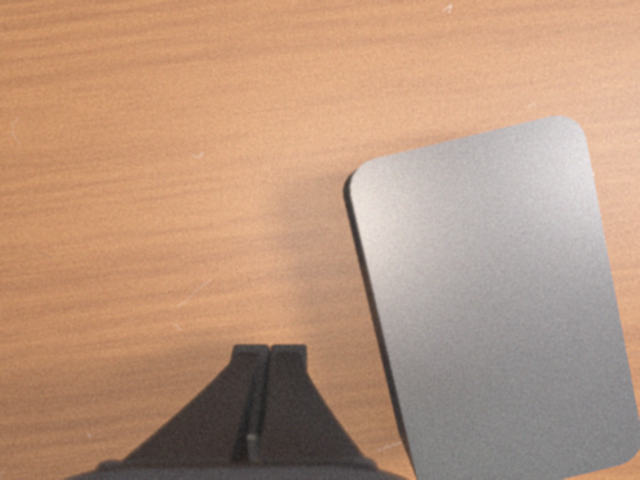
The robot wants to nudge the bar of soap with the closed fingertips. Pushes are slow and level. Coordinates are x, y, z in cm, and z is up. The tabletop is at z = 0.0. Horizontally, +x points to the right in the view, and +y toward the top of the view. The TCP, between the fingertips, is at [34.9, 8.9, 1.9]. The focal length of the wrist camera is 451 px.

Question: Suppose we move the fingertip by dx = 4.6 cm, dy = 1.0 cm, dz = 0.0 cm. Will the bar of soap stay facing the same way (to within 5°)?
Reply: Yes

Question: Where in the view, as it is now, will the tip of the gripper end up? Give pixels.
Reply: [450, 314]

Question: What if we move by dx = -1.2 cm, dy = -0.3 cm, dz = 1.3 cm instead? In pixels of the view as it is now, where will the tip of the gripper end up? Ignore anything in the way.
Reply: [214, 388]

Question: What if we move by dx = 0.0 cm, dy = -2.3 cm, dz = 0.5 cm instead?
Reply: [271, 453]
